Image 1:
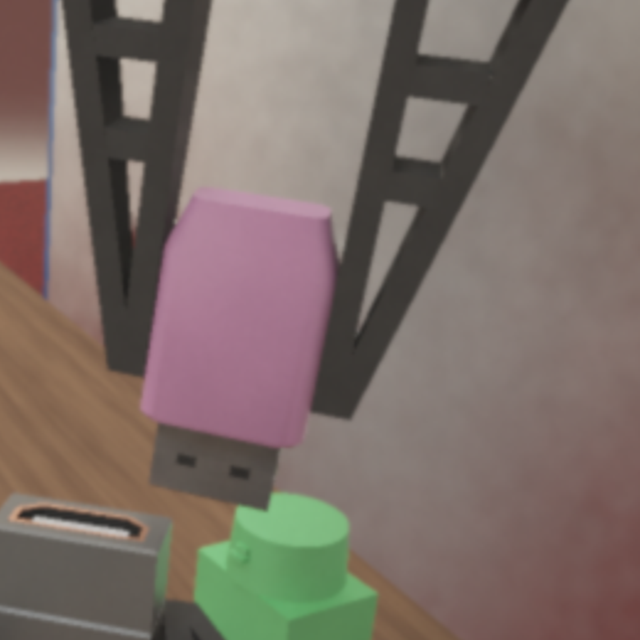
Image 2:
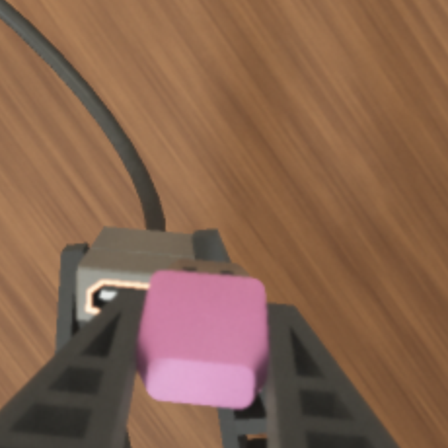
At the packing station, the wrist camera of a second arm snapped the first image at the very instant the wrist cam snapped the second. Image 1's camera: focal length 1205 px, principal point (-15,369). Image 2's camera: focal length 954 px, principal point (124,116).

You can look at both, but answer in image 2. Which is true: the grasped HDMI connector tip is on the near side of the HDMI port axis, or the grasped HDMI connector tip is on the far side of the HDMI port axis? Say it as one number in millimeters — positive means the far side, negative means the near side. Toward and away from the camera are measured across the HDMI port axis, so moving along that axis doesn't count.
-11.3
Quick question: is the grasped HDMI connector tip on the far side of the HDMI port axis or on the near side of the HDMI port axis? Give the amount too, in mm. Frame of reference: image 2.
11.3 mm to the near side
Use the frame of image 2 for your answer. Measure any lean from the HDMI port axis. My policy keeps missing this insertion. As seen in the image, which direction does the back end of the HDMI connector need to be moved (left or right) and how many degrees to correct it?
Left, 5 degrees
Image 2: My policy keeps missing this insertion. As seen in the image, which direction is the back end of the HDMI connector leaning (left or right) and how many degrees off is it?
Right, 5 degrees
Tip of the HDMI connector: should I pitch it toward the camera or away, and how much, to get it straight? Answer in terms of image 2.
Away, 3°
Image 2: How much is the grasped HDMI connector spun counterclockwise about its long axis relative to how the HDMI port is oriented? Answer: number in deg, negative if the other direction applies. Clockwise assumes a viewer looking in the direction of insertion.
-1
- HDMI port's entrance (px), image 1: (80,520)
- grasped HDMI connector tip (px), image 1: (210,491)
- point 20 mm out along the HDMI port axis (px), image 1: (91,354)
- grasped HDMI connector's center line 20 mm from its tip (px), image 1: (238,332)
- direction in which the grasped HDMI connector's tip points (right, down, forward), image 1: [-0.09, 0.92, 0.38]
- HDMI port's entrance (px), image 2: (130,299)
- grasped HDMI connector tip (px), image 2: (208,272)
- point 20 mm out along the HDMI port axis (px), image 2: (107,348)
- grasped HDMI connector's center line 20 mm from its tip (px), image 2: (204,329)
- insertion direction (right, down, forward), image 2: [0.19, -0.20, 0.96]
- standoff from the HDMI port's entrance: 2.9 mm
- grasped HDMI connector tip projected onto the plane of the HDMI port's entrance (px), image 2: (209,266)
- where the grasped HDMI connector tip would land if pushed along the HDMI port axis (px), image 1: (208,513)
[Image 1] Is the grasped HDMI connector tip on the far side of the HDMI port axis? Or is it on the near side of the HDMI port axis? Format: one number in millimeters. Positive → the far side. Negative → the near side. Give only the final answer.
5.4
